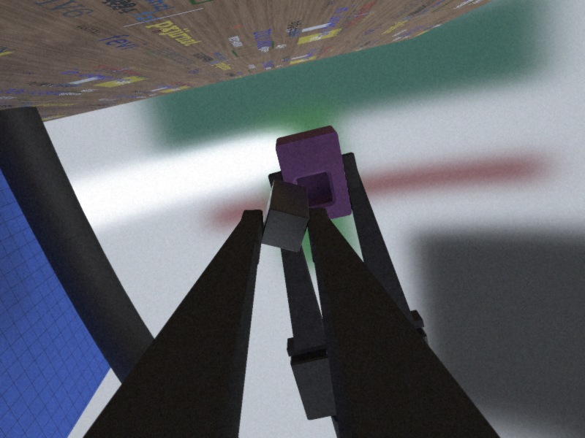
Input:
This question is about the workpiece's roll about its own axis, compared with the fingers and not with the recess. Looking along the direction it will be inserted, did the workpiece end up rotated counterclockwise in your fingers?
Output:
No
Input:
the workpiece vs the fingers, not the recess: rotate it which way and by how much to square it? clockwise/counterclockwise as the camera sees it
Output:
counterclockwise, 16°
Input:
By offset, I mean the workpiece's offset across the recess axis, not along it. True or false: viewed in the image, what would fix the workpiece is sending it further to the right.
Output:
True
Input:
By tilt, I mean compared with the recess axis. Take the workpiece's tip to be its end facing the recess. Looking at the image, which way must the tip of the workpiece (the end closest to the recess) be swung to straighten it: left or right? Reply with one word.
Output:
left
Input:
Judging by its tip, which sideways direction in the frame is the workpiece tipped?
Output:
Right
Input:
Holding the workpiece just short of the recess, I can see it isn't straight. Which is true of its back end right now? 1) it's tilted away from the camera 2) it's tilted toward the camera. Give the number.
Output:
1
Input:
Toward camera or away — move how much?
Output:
6.5 mm away from the camera.
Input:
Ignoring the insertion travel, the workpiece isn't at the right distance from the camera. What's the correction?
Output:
Move it farther from the camera.
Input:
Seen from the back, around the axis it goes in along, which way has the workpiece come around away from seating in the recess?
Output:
Clockwise
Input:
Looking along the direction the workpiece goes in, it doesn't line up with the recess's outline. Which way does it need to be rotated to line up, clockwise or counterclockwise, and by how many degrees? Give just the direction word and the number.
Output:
counterclockwise 29
